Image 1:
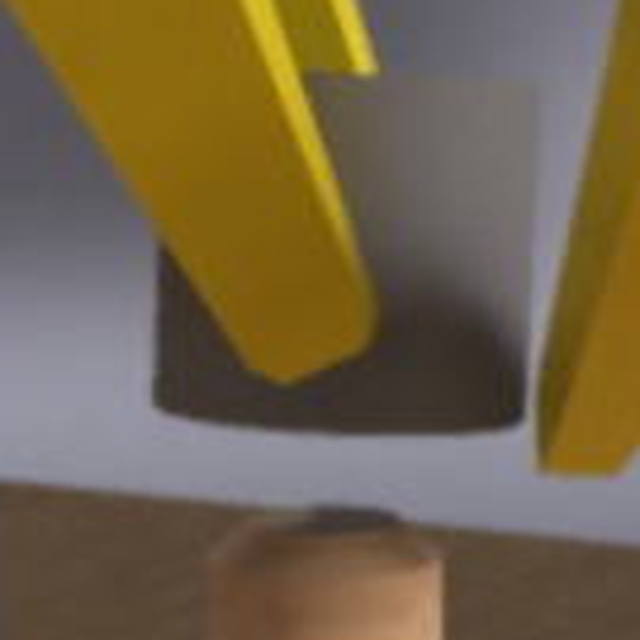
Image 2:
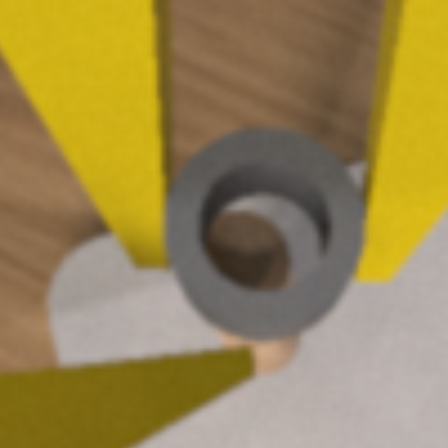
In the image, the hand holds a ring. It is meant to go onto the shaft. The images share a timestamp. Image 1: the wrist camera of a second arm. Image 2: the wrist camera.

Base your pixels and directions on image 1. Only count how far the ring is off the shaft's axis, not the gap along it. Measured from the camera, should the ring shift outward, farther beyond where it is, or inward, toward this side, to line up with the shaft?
Inward
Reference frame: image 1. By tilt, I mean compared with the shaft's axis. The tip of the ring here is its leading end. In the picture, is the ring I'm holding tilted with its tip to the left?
Yes
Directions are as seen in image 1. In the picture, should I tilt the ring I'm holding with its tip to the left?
No
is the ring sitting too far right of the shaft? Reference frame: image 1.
yes
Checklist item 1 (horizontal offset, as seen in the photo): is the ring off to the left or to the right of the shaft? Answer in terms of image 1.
Right
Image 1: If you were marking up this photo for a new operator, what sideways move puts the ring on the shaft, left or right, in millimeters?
Left, 1 mm
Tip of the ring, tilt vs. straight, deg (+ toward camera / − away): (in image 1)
2.5°
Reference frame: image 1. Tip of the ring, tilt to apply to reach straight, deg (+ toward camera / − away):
-2.5°
